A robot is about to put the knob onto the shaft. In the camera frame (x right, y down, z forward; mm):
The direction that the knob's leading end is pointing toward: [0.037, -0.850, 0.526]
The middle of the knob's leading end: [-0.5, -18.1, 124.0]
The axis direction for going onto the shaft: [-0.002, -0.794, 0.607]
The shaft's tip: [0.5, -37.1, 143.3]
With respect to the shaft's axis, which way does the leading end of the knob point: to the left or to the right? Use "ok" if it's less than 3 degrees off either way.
ok
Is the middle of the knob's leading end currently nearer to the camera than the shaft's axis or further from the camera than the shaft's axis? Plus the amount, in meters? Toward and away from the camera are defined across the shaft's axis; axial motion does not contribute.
nearer, 0.0039 m
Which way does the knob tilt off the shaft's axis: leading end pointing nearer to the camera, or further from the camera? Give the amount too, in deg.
nearer, 5.7 degrees
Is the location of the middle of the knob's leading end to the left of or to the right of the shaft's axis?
left
